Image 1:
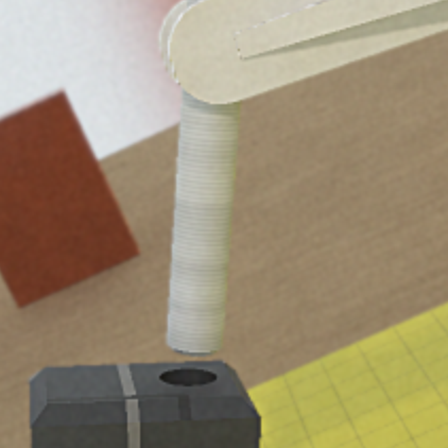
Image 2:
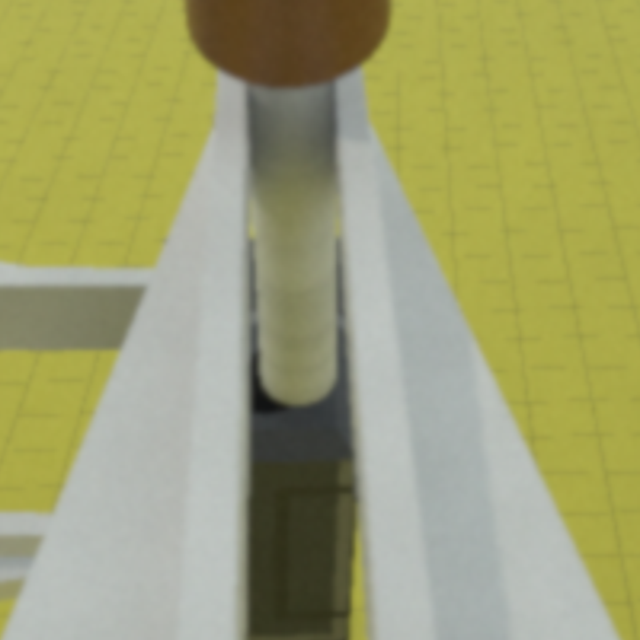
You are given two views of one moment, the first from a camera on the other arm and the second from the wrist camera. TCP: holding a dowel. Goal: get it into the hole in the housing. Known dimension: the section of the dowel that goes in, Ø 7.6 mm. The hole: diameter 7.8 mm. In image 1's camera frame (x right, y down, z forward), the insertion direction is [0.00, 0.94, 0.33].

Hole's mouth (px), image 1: [188, 377]
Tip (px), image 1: [194, 349]
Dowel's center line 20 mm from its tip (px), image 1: [204, 203]
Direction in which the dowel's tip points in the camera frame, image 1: [-0.07, 0.94, 0.34]
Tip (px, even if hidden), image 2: [298, 376]
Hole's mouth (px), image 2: [265, 382]
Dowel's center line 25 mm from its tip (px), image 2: [294, 228]
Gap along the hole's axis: 2.7 mm
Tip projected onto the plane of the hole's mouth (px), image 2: [298, 392]
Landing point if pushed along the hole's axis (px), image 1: [194, 369]

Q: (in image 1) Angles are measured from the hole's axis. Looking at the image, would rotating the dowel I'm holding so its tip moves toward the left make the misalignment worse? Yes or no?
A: Yes

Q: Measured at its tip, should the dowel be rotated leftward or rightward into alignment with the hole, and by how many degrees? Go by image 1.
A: Rightward, 4°

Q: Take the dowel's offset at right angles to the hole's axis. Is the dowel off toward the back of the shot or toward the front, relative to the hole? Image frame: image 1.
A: Toward the back

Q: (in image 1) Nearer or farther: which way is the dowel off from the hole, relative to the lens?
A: Farther

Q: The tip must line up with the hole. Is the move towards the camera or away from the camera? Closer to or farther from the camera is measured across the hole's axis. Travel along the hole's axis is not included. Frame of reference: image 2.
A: Away

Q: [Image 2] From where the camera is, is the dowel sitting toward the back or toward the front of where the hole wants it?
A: front
